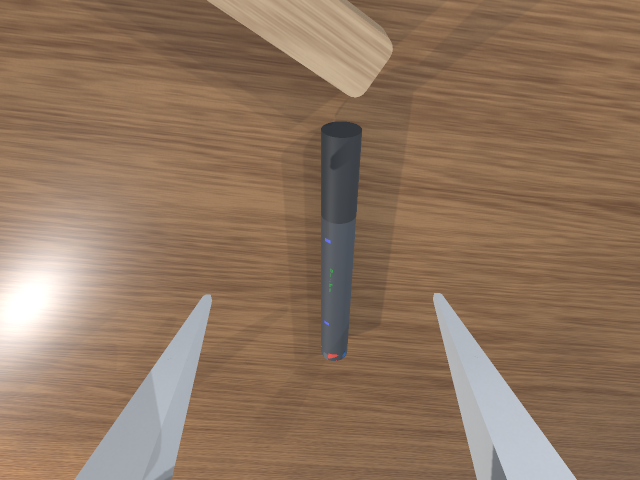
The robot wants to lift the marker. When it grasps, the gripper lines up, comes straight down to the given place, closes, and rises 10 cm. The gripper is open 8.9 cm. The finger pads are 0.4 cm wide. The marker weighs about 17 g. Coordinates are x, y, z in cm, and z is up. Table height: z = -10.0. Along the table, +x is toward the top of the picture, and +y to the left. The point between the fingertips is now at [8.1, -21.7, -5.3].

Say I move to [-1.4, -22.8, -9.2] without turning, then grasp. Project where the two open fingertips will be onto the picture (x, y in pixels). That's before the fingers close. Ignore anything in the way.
[266, 359] and [409, 358]

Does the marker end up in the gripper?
No

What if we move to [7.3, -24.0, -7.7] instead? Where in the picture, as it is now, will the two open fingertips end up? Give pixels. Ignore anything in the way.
[273, 272] and [468, 270]

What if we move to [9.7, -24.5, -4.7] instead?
[276, 278] and [520, 276]
